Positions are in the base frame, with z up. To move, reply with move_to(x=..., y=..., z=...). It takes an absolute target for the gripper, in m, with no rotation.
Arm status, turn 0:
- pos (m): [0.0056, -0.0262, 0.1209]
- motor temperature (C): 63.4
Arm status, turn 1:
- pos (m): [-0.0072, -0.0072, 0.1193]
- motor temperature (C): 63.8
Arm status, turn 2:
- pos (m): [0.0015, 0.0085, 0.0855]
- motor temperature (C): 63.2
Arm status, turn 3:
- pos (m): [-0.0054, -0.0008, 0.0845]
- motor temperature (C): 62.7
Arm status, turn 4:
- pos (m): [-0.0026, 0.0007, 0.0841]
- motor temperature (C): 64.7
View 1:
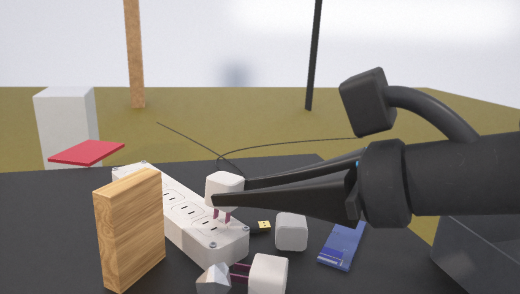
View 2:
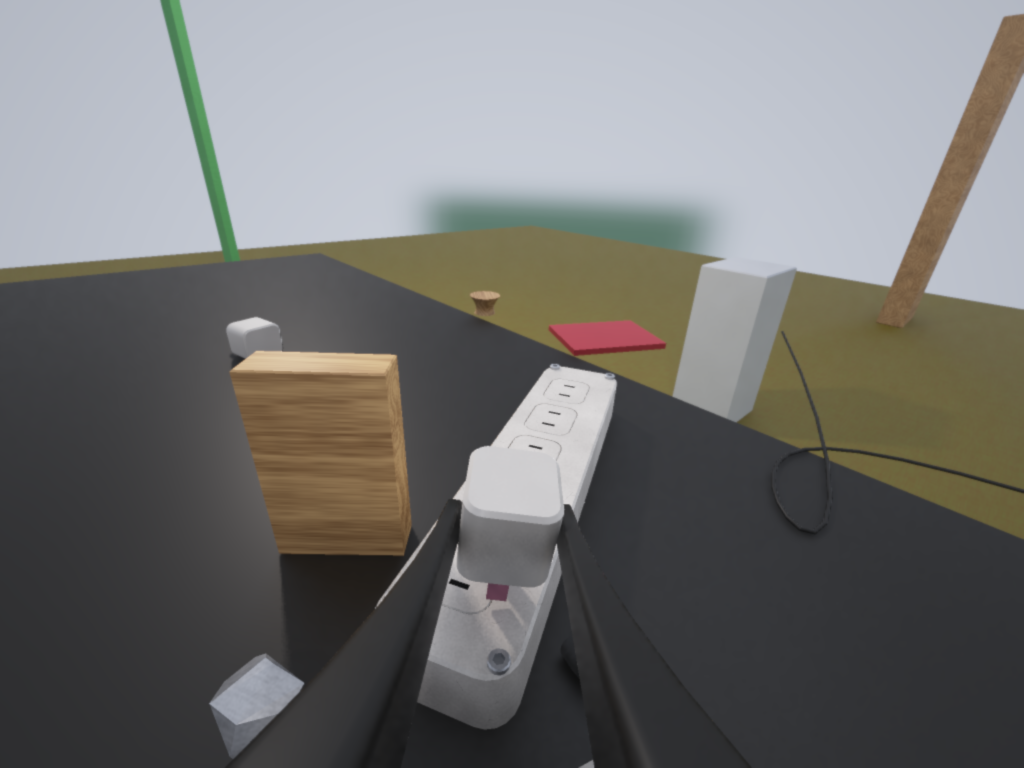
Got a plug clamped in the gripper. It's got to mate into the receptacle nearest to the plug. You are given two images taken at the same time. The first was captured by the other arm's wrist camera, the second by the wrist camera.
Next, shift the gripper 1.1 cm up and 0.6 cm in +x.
move_to(x=0.0034, y=0.0007, z=0.0951)
